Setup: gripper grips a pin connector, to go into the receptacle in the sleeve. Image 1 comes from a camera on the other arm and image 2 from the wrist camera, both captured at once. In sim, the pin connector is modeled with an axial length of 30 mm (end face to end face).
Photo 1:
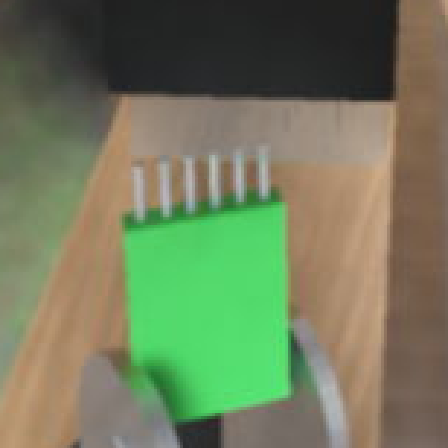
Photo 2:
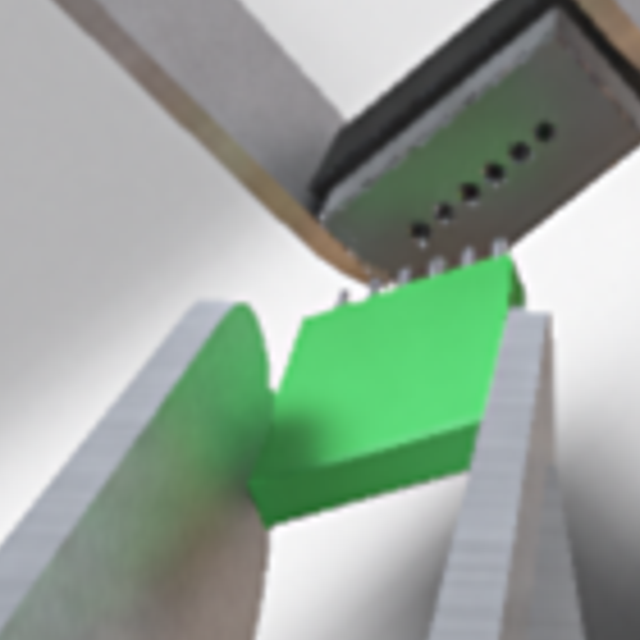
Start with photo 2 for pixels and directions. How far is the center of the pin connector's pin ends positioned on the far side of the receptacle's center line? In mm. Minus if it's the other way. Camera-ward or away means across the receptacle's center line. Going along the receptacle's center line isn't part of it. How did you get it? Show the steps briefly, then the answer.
Photo 2: tip at [422, 269], receptacle at [482, 182]
Photo 1: tip at [201, 152], receptacle at [267, 134]
Let g be the gap along the axis, d the offset away from photo 2's camera, and s the offset to the right in photo 2
s ≈ -2.6 mm
In photo 2 it looks 7.5 mm out along the axis: 0.33 g + 0.94 d + 0.03 s = 7.5
In photo 1 it looks 1.4 mm out along the axis: 0.89 g - 0.32 d - 0.33 s = 1.4
Solving: g = 3.1 mm, d = 7.0 mm
Final answer: 7.0
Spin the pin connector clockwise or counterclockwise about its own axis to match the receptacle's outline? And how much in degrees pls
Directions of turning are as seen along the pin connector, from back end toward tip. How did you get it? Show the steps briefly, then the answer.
Across its tip, its midline runs from [340, 294] to [505, 244]
Matched to the receptacle, that would run from [357, 321] to [488, 217]
So it's rolled about 22° clockwise
Final answer: Counterclockwise, 22°
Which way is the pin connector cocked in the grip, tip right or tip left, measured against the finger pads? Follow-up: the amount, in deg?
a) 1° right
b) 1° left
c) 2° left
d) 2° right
c
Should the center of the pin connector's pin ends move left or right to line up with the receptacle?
Right
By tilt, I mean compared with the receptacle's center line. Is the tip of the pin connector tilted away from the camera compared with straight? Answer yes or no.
no
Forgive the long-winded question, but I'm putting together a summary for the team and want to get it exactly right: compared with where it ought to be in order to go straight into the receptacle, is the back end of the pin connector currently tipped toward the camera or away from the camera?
Away
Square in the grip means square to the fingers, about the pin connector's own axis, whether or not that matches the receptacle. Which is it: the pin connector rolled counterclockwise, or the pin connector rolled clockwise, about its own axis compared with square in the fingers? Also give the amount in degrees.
Counterclockwise, 19°
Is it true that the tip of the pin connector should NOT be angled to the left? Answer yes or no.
yes
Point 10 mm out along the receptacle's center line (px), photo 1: [269, 226]
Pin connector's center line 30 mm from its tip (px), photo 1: [212, 402]
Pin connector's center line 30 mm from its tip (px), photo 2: [379, 472]
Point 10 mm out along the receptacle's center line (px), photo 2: [470, 228]
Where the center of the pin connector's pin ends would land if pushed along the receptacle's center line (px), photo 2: [427, 254]
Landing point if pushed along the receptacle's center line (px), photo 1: [200, 124]
